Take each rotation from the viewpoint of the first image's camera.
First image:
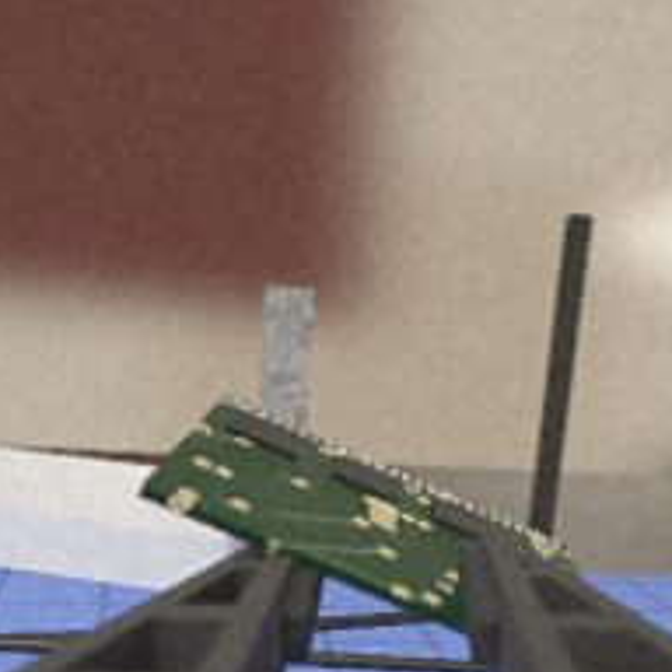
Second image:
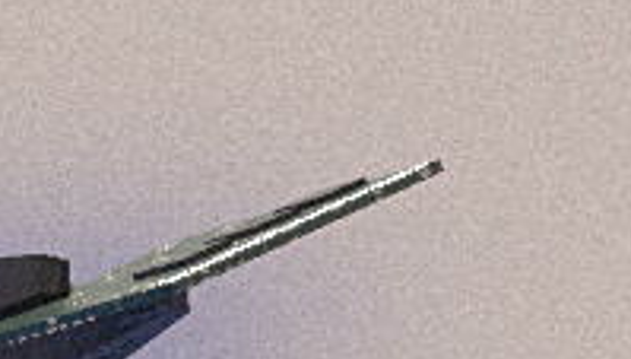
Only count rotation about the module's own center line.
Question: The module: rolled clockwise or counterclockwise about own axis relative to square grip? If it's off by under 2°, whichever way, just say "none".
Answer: clockwise
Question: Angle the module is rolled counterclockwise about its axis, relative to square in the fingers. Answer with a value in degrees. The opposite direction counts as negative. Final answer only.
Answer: -23
